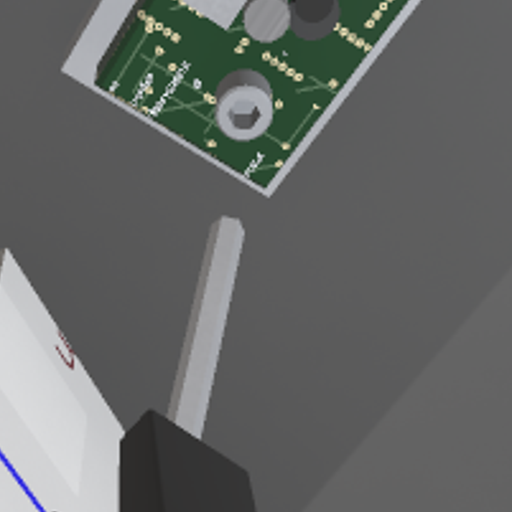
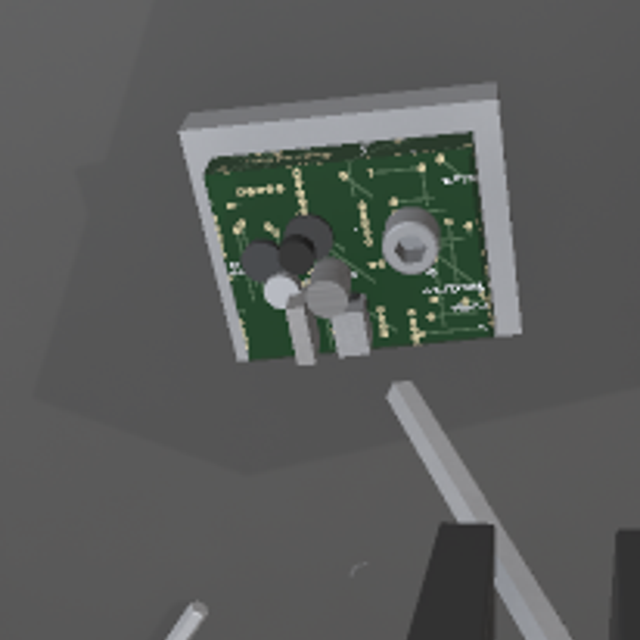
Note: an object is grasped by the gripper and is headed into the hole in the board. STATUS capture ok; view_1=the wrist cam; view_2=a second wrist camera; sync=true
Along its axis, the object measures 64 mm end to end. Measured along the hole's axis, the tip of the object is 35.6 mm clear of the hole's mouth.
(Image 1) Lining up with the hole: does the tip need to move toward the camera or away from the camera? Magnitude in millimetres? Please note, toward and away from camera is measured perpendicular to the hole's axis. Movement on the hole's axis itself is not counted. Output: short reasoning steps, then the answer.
Image 1: tip at [228, 227], hole at [243, 114]
Image 2: tip at [402, 393], hole at [410, 249]
Let g be the gap along the axis, d the offset away from image 1's camera, and s the offset to the right in image 1
s ≈ -2.6 mm
In image 1 it looks 12.8 mm out along the axis: 0.41 g + 0.91 d + 0.01 s = 12.8
In image 2 it looks 17.5 mm out along the axis: 0.41 g - 0.7 d - 0.58 s = 17.5
Solving: g = 35.6 mm, d = -2.0 mm
Final answer: away, 2.0 mm

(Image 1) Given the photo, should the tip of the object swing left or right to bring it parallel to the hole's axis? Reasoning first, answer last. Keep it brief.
Tip at [228, 227]
20 mm back along its center line: [200, 352]
If it were straight, that would be at [230, 317]
The difference has a component of 32.1 px left
At about 8.89 px/mm, that's 32.1 / 8.89 = 3.6 mm
Its back end leans asin(3.6 / 20) = 10° that way, so its tip points right
Final answer: left

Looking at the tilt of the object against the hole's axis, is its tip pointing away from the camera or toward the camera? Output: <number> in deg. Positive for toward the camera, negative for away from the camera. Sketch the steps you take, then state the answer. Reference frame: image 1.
Tip at [228, 227]
20 mm back along its center line: [200, 352]
If it were straight, that would be at [230, 317]
The difference has a component of 38.7 px away from the camera
At about 7.43 px/mm, that's 38.7 / 7.43 = 5.2 mm
Its back end leans asin(5.2 / 20) = 15° that way, so its tip points toward the camera
Final answer: 15

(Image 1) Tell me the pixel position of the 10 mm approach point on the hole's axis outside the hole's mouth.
[245, 146]

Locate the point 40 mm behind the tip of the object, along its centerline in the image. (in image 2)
[512, 576]

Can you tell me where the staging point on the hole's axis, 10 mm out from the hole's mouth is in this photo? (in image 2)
[407, 279]

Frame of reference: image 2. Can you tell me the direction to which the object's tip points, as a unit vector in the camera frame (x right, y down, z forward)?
[-0.36, -0.50, 0.79]

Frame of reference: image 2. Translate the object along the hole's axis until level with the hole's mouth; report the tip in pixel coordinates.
[413, 270]

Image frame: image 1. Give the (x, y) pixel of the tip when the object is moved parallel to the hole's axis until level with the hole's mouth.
[225, 102]

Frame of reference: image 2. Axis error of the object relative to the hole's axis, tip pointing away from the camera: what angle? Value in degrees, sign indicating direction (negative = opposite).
5

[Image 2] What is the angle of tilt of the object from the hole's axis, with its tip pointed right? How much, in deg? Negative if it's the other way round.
-18
